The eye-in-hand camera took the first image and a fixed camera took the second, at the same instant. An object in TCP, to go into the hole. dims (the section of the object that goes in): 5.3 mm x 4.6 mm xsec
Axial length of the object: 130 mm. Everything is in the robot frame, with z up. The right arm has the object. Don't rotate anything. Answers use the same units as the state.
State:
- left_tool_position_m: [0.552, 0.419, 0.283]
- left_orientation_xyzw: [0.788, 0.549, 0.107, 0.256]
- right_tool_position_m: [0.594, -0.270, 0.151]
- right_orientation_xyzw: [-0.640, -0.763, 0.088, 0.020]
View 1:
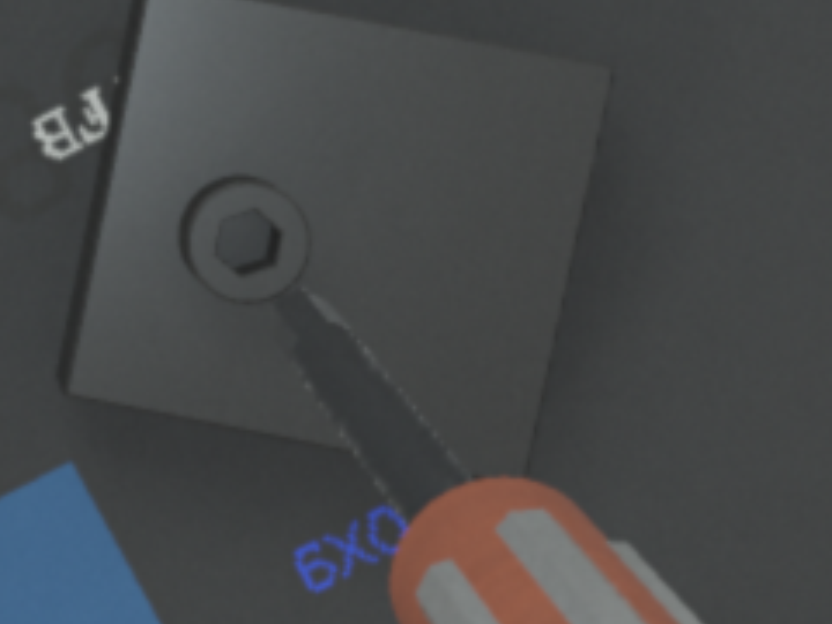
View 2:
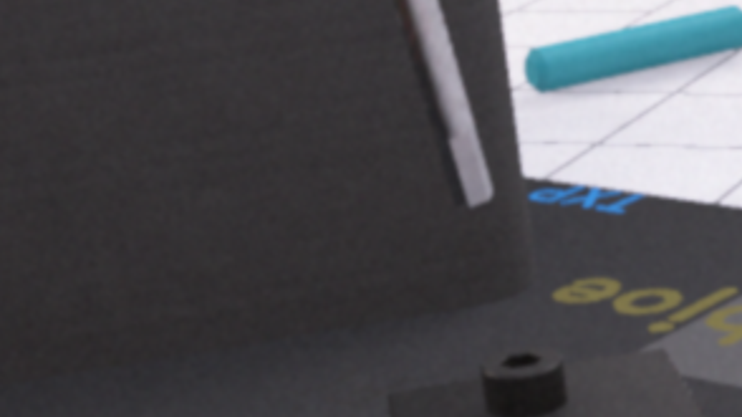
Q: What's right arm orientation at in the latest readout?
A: [-0.640, -0.763, 0.088, 0.020]
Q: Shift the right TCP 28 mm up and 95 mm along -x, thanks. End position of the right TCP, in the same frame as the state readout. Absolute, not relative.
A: [0.499, -0.270, 0.179]
